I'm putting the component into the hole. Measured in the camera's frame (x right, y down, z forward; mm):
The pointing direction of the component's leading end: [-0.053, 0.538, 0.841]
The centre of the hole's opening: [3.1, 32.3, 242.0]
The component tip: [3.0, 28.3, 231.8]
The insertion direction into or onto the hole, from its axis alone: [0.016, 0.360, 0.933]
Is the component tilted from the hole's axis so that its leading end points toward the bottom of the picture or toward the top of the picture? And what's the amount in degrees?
11.5 deg down
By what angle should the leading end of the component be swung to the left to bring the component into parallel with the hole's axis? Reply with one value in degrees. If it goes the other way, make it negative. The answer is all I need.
-4.0
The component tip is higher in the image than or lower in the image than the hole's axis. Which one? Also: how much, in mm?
0.1 mm higher
